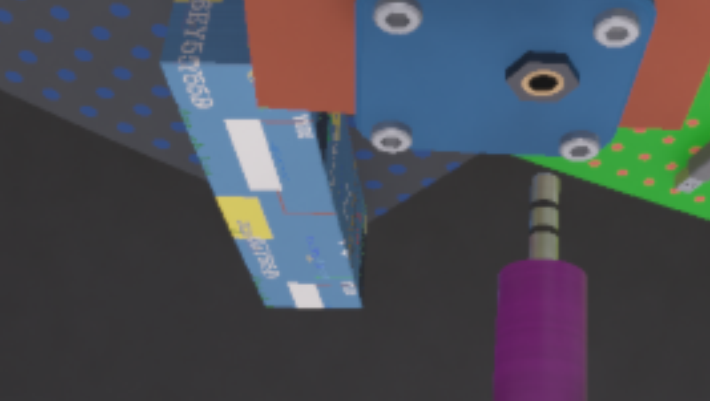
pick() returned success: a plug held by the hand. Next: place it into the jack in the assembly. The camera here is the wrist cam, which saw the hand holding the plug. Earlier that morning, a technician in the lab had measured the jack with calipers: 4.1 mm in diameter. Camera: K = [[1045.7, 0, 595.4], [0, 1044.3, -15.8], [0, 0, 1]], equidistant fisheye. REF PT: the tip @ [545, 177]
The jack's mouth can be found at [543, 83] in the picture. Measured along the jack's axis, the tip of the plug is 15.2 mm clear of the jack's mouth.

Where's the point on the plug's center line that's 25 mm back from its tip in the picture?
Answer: [540, 364]
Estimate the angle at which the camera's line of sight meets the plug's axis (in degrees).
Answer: 59°
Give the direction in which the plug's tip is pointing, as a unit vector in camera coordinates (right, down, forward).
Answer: [0.00, -0.75, 0.66]
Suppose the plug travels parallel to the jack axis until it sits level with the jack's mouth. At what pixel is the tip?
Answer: [540, 79]
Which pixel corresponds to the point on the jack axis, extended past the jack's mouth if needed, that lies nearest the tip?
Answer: [548, 180]
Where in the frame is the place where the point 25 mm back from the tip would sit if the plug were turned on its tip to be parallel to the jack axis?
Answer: [555, 363]
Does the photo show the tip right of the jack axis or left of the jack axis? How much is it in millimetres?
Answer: left, 0.3 mm
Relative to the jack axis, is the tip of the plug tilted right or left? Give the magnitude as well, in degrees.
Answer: right, 4°
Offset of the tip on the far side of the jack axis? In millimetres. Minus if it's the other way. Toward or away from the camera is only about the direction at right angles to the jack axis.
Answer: -0.7
